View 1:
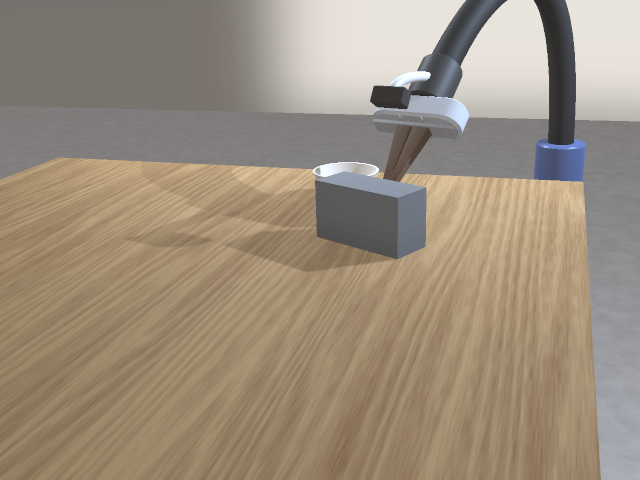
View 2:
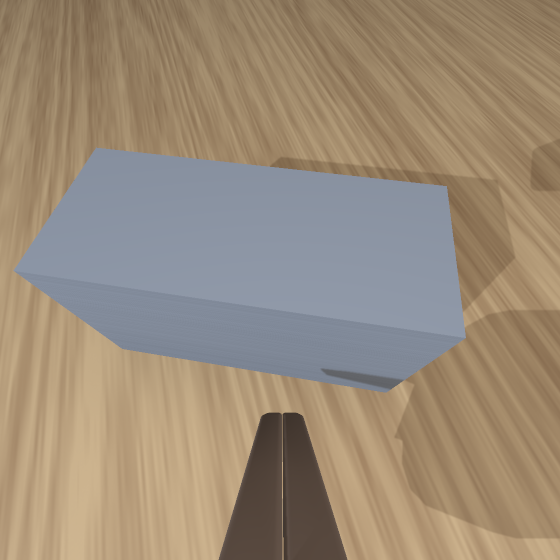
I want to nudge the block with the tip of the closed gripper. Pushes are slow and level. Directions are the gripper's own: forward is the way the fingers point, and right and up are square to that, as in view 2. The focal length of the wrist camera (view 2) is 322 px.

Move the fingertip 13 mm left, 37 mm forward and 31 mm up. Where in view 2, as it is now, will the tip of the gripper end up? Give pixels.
(250, 293)

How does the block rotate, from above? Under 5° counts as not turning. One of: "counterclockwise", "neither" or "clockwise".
neither

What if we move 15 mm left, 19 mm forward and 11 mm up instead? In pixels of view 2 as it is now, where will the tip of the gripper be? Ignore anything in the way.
(243, 358)

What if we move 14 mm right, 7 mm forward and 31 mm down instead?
(317, 468)

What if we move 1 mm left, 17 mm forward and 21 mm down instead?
(278, 429)
